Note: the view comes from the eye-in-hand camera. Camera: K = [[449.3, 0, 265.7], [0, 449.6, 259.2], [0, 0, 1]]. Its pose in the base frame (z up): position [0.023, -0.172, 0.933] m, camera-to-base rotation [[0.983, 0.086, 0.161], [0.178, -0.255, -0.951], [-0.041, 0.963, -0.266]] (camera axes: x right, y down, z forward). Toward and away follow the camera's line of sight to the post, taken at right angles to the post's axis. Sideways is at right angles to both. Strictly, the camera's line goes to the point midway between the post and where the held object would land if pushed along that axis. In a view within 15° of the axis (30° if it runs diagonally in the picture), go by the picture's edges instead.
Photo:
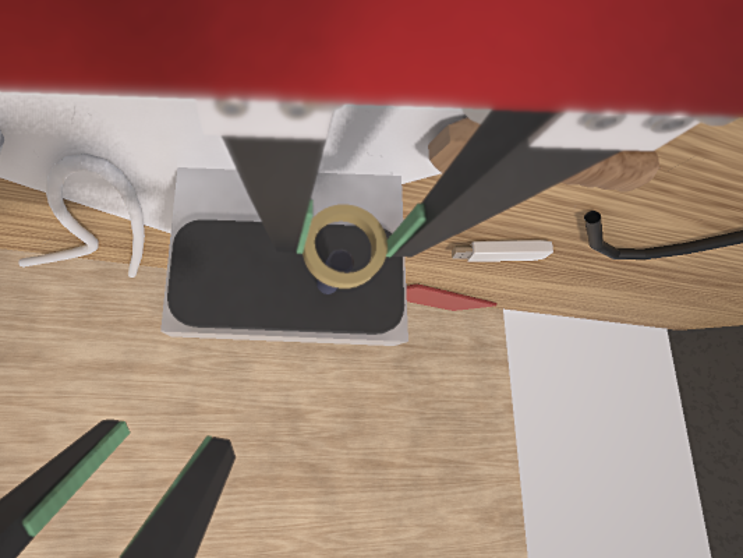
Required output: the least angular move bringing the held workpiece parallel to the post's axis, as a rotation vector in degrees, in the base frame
[0, 0, 0]

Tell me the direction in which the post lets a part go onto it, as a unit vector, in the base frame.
[0.18, -0.98, 0.00]

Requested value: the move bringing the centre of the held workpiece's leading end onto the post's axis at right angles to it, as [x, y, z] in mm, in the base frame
[-0.1, 0.0, 3.4]

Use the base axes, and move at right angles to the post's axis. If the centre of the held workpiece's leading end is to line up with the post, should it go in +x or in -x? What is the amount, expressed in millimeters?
-x, 0.1 mm

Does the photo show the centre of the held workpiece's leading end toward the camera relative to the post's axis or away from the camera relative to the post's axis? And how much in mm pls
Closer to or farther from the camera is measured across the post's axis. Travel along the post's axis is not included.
away, 3.0 mm

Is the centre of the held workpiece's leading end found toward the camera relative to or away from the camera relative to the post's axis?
away
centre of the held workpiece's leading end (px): (342,249)
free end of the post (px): (341,260)
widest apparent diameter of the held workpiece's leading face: 81 px
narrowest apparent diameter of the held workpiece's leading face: 75 px
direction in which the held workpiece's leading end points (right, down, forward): [0.00, 0.27, 0.96]
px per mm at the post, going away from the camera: 3.2
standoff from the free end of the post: 1.0 mm
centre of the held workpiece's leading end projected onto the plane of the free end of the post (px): (341,250)
